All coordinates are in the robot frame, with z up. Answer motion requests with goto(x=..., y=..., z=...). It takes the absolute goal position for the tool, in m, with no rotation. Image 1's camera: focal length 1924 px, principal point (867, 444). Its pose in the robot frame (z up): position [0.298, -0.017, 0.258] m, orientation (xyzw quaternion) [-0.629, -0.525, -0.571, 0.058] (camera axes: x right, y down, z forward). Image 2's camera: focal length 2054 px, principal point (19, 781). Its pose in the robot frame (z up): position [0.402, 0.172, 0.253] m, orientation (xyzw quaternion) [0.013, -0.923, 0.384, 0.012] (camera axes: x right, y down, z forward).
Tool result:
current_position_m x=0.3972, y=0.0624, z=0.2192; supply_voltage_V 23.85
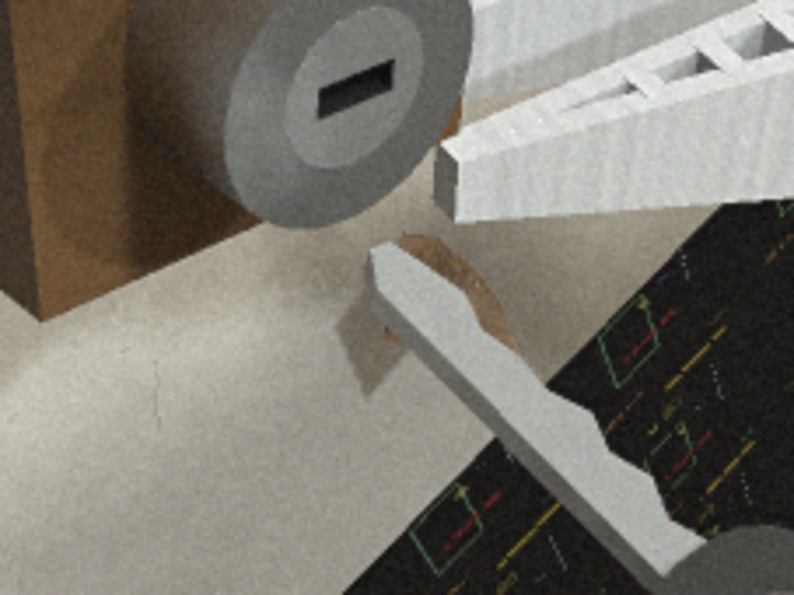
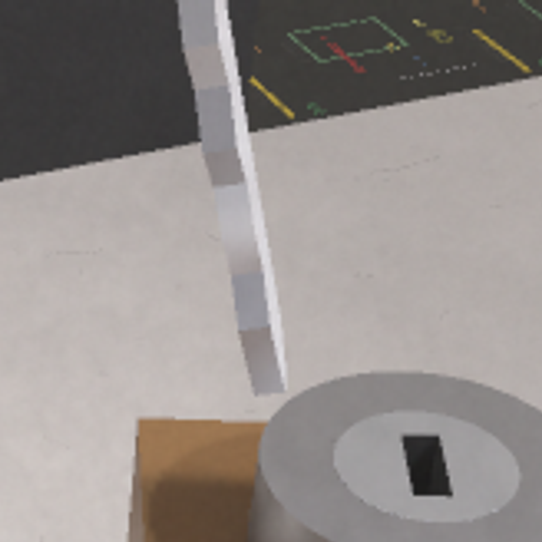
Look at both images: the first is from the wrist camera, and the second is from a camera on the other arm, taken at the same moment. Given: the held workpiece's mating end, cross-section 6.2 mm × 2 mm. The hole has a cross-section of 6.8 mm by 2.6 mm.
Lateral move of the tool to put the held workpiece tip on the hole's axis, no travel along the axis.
goto(x=0.3866, y=0.0642, z=0.2192)
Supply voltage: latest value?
23.85 V
